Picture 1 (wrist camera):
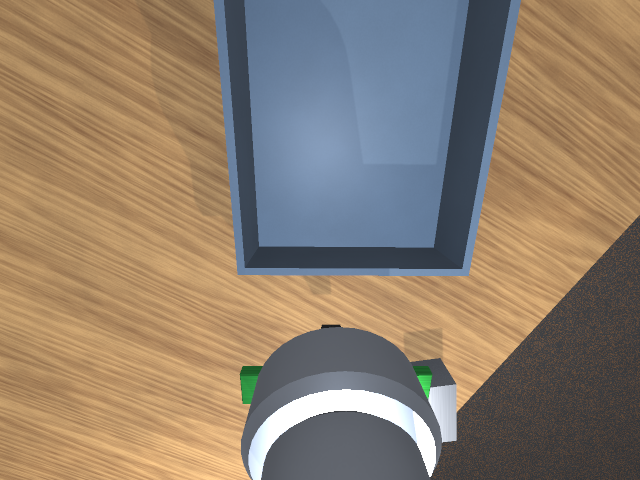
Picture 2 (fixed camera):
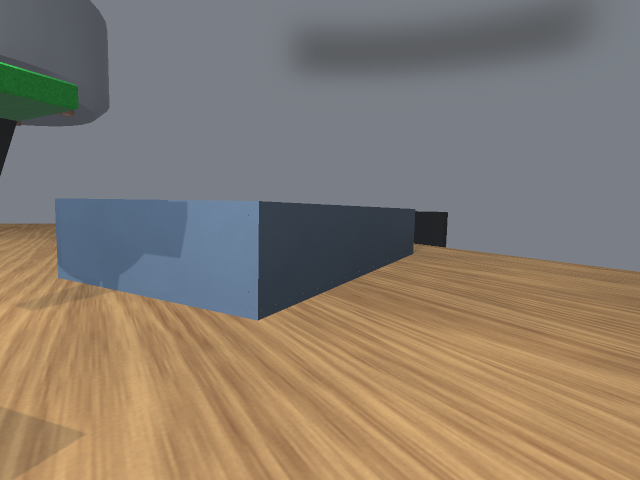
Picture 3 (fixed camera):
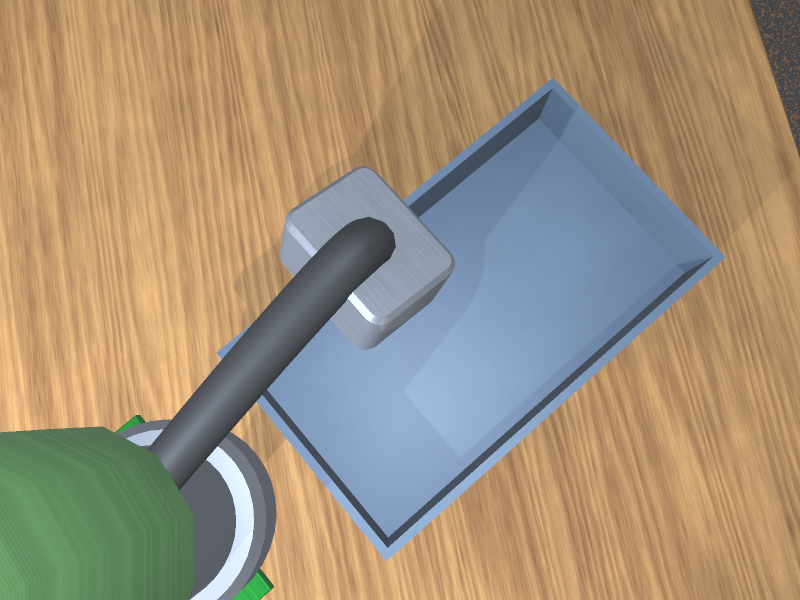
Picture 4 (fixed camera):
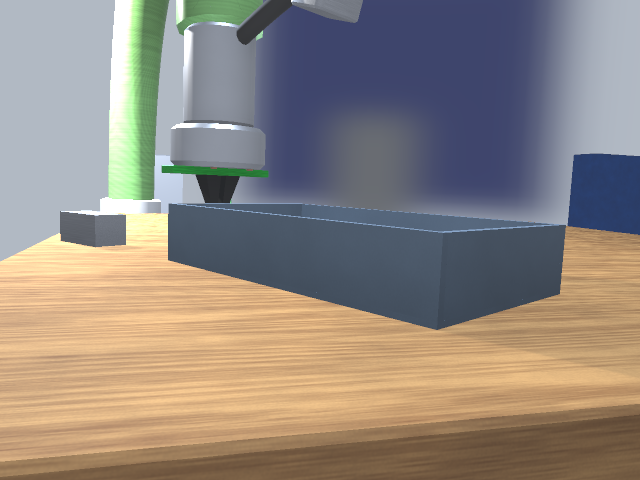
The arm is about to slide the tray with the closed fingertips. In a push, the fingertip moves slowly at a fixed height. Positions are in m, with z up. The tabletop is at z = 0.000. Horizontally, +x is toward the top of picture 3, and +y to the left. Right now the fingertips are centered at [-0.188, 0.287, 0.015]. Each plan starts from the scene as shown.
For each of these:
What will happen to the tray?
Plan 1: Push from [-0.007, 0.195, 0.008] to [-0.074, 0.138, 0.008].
It slides, and turns clockwise by about 25° (seen from above).
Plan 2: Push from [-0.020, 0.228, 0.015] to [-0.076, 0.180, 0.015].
It slides along with almost no turn.
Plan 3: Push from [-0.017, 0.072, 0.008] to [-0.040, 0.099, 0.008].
It slides along with almost no turn.
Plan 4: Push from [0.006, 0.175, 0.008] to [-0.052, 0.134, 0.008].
It slides, and turns clockwise by about 20° (seen from above).
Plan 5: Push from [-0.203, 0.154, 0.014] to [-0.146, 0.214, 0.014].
It slides, and turns clockwise by about 25° (seen from above).
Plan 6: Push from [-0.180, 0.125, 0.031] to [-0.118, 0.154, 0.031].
It slides along with almost no turn.
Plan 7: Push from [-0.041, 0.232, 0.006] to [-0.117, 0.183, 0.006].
It slides, and turns counterclockwise by about 25° (seen from above).
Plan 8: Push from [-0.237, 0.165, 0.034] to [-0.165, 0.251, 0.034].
It slides, and turns clockwise by about 25° (seen from above).
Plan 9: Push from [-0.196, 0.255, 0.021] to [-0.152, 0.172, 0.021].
It slides, and turns counterclockwise by about 10° (seen from above).
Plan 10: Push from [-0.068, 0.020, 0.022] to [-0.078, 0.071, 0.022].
It slides along with almost no turn.
